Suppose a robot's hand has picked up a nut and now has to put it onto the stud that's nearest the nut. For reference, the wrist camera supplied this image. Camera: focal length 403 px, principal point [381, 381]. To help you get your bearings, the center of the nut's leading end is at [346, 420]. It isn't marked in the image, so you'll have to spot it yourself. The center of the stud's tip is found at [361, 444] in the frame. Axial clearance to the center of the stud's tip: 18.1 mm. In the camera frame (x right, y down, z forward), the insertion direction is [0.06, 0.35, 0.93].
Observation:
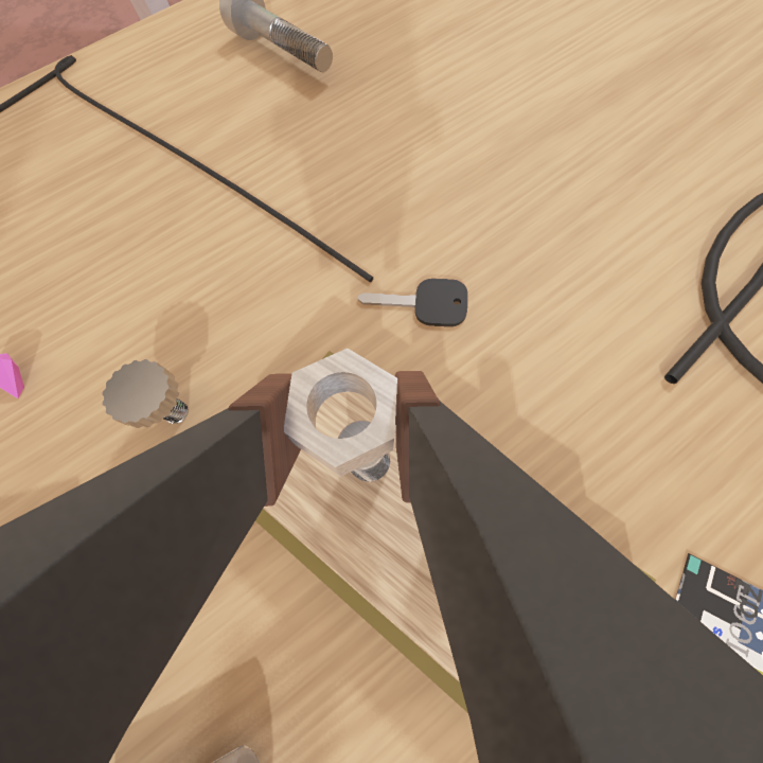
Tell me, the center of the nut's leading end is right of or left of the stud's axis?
left
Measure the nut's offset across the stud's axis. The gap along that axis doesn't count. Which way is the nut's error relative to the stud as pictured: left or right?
Left
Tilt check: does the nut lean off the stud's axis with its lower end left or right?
left
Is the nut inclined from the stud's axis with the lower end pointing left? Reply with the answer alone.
yes
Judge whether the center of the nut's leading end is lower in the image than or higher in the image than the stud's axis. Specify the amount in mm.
2.5 mm higher
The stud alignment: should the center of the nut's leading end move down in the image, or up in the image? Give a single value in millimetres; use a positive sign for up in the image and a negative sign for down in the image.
-2.5
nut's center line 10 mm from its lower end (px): [343, 409]
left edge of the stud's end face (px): [337, 444]
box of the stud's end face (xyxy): [337, 421, 384, 467]
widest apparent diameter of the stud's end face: 48 px
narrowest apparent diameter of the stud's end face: 46 px
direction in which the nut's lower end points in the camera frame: [0.00, 0.37, 0.93]
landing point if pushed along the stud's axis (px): [354, 436]
